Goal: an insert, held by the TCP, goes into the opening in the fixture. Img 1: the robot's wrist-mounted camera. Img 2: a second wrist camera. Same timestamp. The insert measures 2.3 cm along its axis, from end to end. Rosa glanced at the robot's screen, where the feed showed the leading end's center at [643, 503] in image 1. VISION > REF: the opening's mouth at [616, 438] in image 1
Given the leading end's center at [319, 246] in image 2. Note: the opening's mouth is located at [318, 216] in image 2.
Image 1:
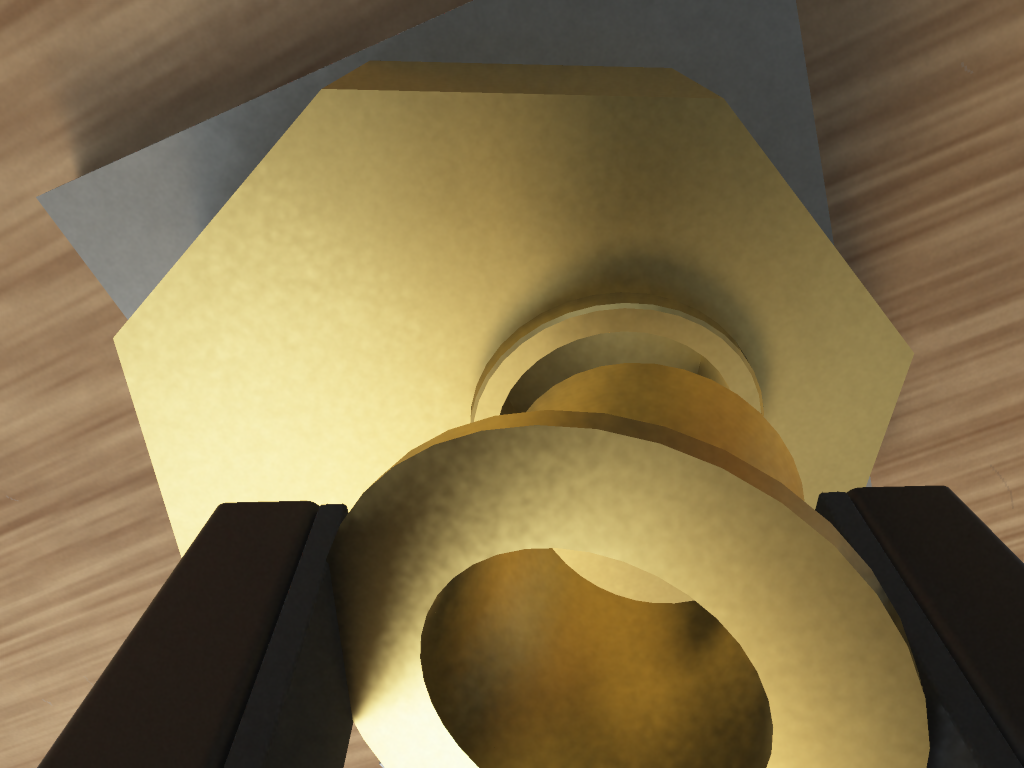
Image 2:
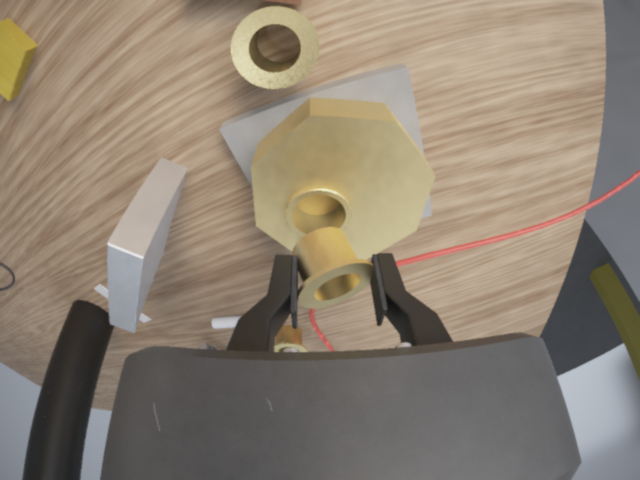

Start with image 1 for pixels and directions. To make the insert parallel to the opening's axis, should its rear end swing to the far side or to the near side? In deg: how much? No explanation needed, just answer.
far side, 14°
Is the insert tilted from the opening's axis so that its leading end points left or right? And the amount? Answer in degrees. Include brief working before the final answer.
Leading end at [643, 503]
20 mm back along its center line: [593, 663]
If it were straight, that would be at [694, 710]
The difference has a component of 86.5 px left
At about 15.68 px/mm, that's 86.5 / 15.68 = 5.5 mm
Its rear end leans asin(5.5 / 20) = 16° that way, so its leading end points right
Answer: right, 16°
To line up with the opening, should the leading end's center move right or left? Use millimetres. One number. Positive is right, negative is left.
-1.2
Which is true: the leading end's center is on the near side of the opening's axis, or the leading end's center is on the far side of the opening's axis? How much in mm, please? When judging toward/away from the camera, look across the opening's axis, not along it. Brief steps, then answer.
Image 1: leading end at [643, 503], opening at [616, 438]
Image 2: leading end at [319, 246], opening at [318, 216]
Let g be the gap along the axis, d the offset away from image 1's camera, and s the offset to the right in image 1
s ≈ 1.2 mm
In image 1 it looks 6.1 mm out along the axis: 0.59 g + 0.8 d - 0.01 s = 6.1
In image 2 it looks 13.9 mm out along the axis: 0.65 g - 0.75 d + 0.14 s = 13.9
Solving: g = 16.2 mm, d = -4.3 mm
Answer: near side, 4.3 mm
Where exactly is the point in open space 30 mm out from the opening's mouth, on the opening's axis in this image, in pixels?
[667, 671]
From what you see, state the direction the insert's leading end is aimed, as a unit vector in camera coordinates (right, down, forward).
[0.32, -0.35, 0.88]
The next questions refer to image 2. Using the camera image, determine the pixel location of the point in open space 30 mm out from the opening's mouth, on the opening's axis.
[320, 262]
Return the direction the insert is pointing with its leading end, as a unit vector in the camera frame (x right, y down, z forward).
[-0.35, -0.76, 0.54]
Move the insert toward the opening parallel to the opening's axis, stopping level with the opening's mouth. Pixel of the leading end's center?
[318, 223]
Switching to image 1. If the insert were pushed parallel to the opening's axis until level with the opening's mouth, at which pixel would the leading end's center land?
[619, 405]
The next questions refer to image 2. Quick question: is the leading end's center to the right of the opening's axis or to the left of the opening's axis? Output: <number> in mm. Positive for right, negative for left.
-0.4
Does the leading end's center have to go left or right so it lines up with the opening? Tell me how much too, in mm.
right, 0.4 mm
